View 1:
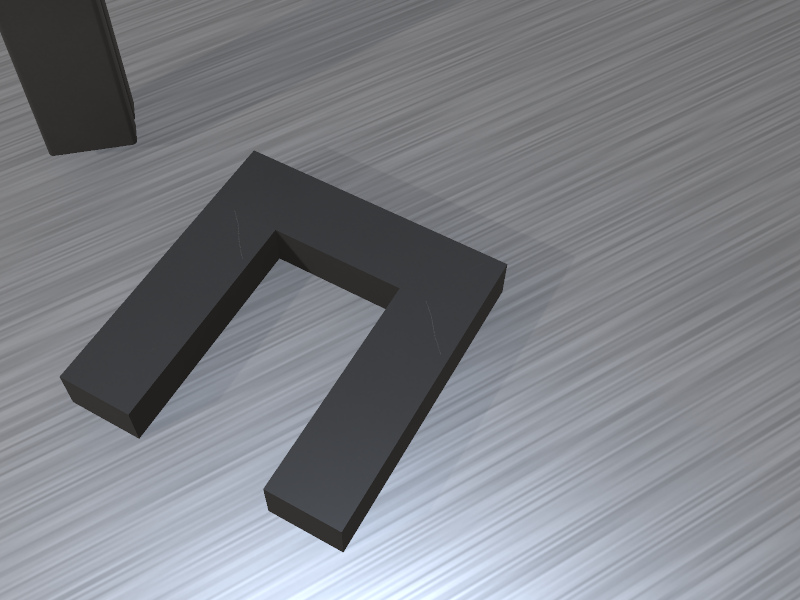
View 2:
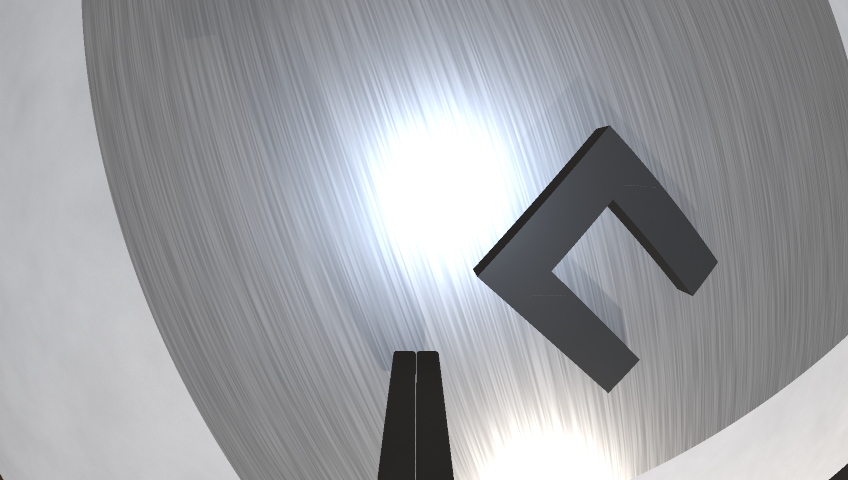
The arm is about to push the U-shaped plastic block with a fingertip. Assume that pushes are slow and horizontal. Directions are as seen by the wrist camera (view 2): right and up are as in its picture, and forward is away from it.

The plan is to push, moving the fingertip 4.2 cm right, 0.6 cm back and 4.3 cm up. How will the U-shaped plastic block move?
It slides, and turns clockwise by about 20° (seen from above).
